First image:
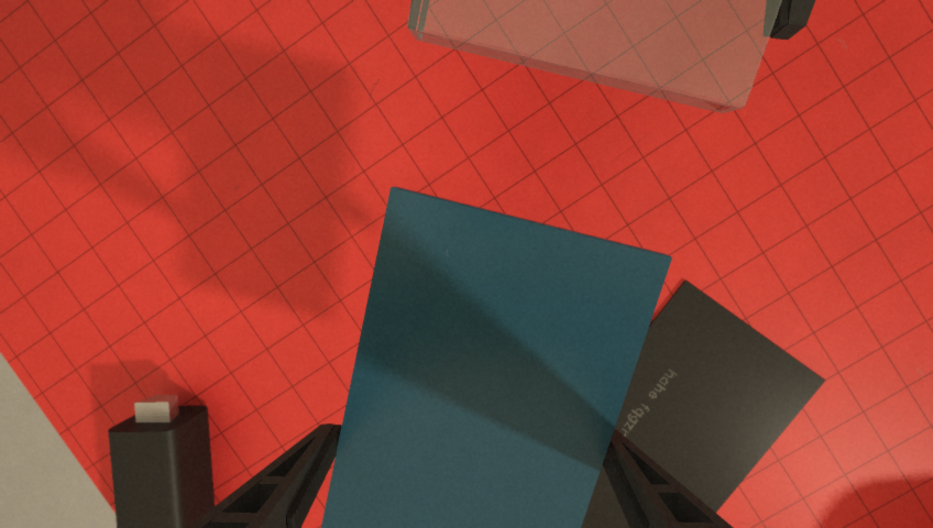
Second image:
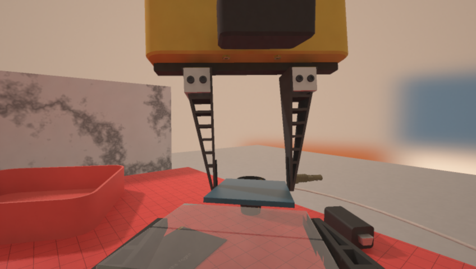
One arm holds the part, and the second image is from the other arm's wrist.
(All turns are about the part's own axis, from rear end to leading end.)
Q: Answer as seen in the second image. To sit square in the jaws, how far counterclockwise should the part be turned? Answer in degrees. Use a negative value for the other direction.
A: 4
